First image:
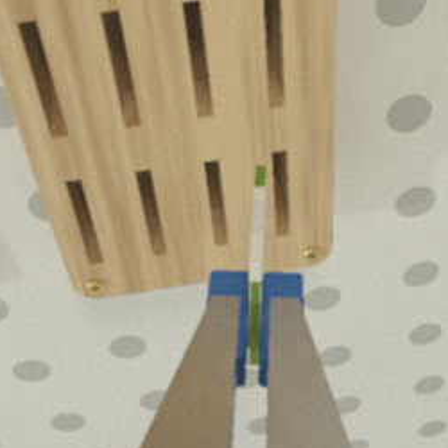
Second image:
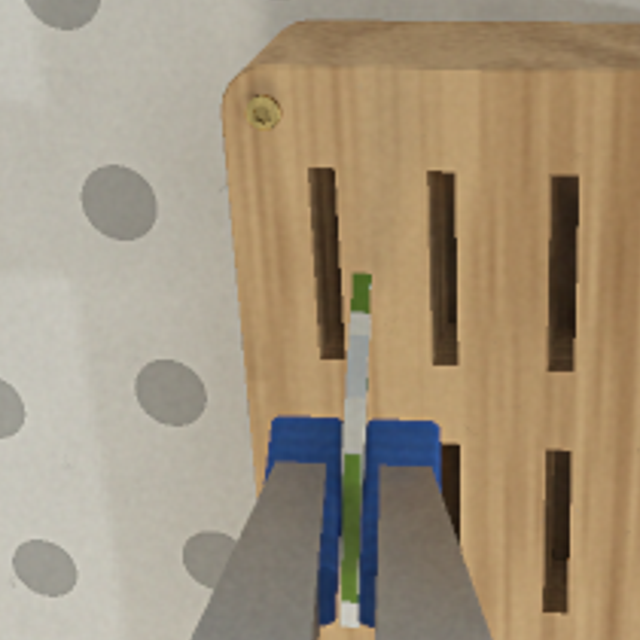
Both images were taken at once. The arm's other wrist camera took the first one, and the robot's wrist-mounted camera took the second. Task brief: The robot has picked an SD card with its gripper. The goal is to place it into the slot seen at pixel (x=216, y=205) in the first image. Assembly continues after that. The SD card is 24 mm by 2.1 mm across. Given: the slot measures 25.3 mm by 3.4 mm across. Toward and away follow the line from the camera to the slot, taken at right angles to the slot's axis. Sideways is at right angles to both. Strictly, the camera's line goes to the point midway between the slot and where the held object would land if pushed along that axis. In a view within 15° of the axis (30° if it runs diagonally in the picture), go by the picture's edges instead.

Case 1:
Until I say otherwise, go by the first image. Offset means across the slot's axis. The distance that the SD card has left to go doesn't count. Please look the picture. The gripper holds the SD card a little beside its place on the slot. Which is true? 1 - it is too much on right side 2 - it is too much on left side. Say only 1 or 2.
1
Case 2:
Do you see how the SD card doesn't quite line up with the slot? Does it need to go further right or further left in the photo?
It needs to go further left.
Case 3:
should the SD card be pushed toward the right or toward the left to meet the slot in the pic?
toward the left
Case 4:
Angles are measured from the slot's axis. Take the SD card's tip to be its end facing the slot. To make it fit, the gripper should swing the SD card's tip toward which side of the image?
Left
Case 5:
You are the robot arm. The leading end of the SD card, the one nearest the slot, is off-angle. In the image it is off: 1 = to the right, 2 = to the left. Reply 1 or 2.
1
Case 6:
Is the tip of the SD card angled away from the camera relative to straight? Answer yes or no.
yes
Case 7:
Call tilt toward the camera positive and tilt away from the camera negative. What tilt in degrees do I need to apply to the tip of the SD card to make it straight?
+10°
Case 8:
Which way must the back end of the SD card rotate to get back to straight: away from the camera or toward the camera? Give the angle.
Away from the camera, 10°
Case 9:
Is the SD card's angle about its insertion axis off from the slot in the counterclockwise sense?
No.
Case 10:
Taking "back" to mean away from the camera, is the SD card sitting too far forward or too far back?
too far forward
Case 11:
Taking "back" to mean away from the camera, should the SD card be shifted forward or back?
back
